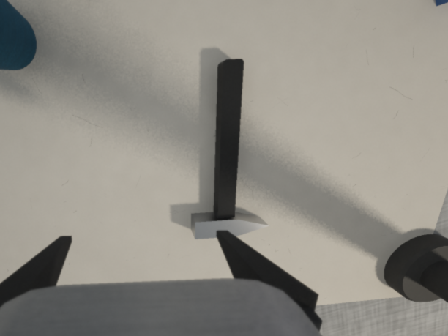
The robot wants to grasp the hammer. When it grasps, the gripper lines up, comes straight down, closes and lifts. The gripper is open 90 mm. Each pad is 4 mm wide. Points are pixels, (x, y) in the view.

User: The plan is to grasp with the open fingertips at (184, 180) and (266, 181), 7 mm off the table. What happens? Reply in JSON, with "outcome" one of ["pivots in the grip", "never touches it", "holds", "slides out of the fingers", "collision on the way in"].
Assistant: {"outcome": "holds"}
